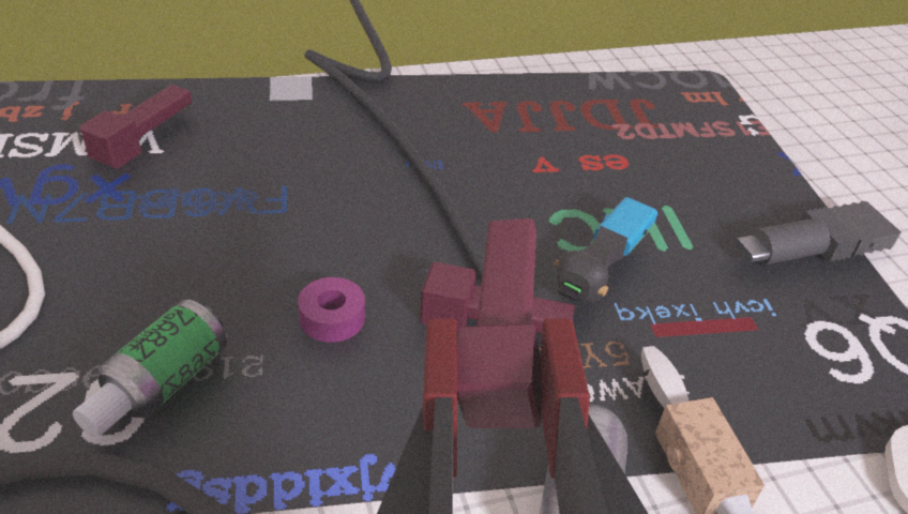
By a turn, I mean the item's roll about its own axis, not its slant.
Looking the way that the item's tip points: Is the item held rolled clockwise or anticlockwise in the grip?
anticlockwise

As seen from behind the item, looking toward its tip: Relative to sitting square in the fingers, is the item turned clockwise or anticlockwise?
anticlockwise
